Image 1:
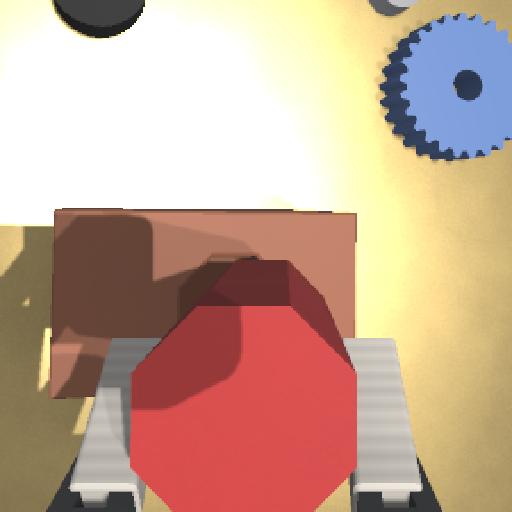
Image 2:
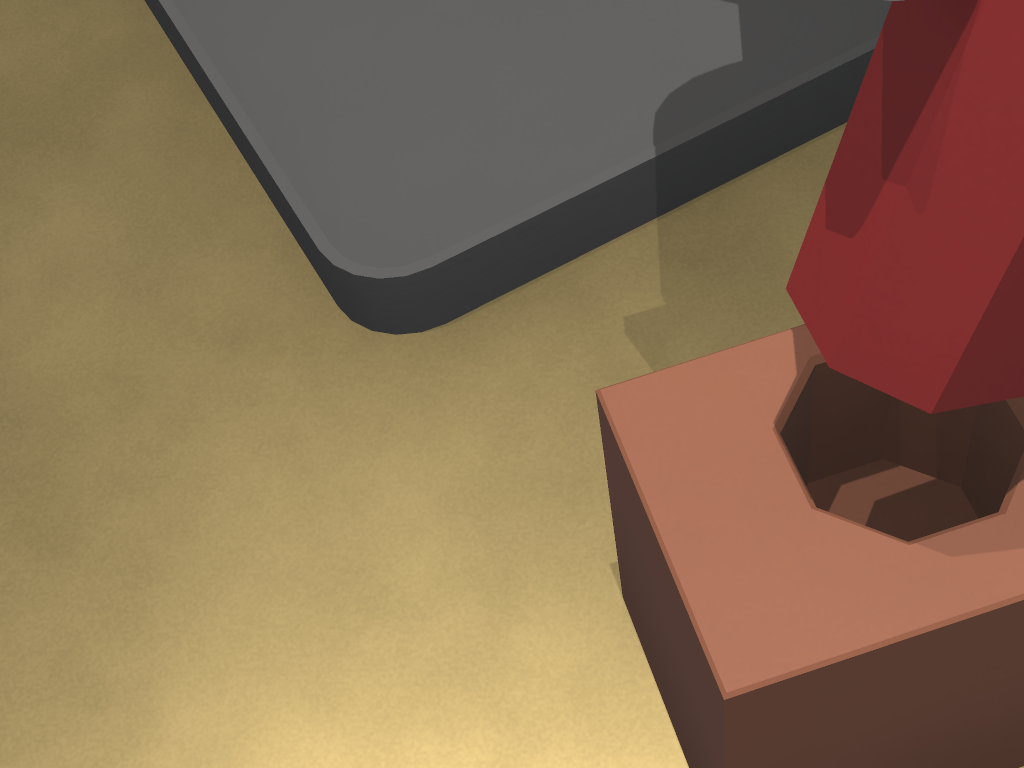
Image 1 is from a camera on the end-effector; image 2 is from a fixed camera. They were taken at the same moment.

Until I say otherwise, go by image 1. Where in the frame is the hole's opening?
x=234, y=310
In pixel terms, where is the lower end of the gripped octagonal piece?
x=261, y=321
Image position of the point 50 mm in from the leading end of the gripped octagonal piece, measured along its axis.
x=253, y=369
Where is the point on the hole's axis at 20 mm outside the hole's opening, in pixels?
x=248, y=322
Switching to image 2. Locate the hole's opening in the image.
x=903, y=431
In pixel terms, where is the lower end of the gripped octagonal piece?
x=919, y=308
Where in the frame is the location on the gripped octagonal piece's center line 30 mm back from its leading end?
x=1013, y=111
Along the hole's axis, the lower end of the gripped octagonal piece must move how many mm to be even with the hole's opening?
29.2 mm
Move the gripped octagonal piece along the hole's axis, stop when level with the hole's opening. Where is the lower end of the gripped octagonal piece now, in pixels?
x=899, y=445
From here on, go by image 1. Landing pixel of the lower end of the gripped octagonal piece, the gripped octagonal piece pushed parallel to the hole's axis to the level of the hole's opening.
x=239, y=304
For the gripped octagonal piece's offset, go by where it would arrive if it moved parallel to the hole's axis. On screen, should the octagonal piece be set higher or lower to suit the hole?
lower
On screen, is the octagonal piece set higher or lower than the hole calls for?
higher
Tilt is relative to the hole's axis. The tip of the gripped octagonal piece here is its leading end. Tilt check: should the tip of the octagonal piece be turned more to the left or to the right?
left
